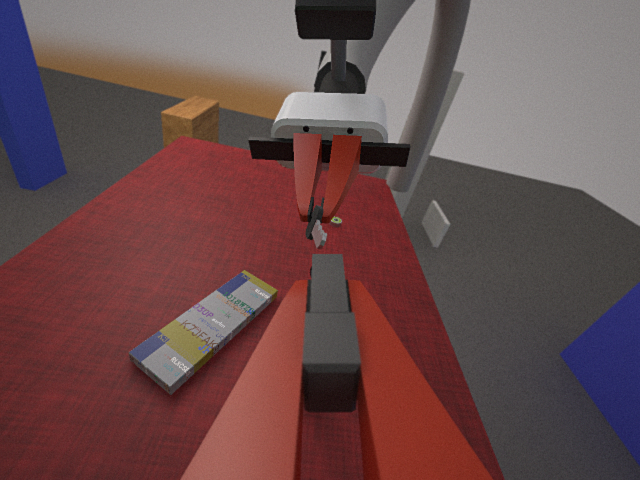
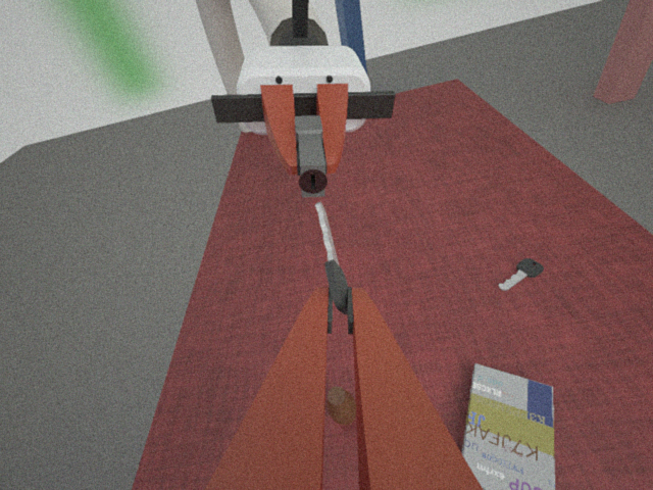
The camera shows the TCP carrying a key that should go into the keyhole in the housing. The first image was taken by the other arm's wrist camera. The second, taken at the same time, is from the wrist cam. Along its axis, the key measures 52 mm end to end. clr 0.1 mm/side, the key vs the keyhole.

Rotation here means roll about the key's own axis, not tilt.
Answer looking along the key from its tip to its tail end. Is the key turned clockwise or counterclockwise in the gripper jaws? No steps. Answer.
clockwise
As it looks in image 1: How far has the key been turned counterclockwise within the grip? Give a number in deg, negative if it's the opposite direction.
-19
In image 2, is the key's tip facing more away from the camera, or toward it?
away
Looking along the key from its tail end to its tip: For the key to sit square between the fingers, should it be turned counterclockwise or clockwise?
clockwise
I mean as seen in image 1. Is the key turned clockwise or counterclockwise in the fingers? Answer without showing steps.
clockwise
